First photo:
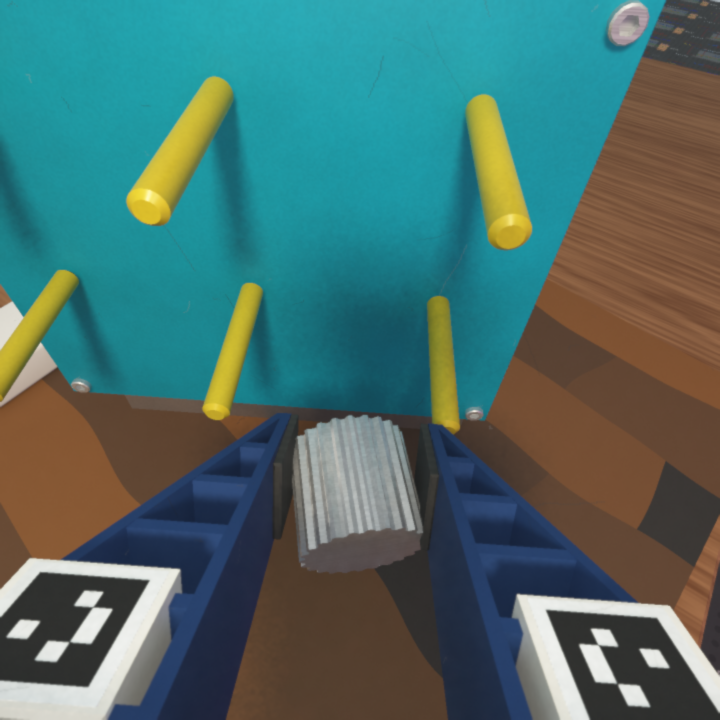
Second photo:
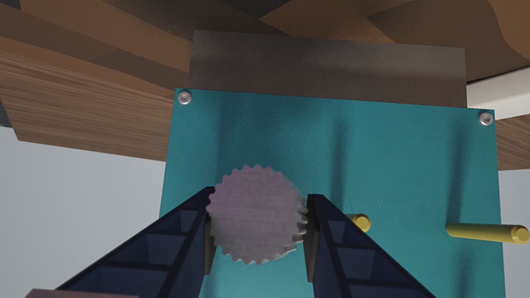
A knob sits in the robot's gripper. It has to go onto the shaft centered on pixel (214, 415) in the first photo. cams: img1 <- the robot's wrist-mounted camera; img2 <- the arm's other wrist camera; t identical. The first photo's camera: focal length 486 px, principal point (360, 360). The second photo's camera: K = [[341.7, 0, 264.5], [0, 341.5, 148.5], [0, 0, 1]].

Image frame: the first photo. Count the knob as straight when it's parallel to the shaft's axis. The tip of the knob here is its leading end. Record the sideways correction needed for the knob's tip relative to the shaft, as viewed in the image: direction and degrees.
Right, 13.1°
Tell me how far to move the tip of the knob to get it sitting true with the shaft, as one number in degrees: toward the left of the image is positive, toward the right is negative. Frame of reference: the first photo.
-13.1°
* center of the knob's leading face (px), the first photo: (346, 445)
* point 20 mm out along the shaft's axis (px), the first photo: (190, 496)
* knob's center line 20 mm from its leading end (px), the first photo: (361, 535)
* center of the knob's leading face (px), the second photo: (270, 216)
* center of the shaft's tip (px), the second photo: (362, 223)
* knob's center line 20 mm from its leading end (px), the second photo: (255, 213)
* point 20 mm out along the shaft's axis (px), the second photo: (383, 224)
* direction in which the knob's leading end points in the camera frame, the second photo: [0.22, 0.23, 0.95]
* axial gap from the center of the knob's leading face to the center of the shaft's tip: 6 mm
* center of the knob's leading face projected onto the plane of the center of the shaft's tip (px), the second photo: (270, 216)
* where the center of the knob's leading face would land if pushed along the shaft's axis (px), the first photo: (348, 424)
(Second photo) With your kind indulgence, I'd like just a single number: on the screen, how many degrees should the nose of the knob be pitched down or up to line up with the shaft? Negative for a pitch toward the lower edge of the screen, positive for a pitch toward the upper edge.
+2.6°
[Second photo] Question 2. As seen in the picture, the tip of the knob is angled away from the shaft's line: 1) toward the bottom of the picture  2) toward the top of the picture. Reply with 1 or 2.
1
